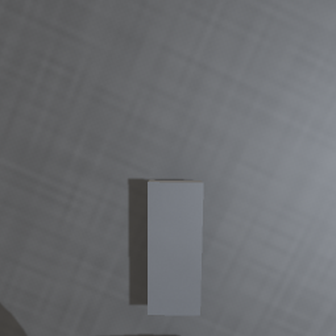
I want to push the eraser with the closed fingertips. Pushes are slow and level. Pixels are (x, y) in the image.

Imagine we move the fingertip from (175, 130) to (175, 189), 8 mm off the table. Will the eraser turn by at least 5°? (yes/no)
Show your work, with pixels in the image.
In the image, it goes mostly down.
The center of mass is at (174, 247).
The push's line passes through the center of mass.
Pushing down, through the center of mass, slides it with almost no turn.
Answer: no
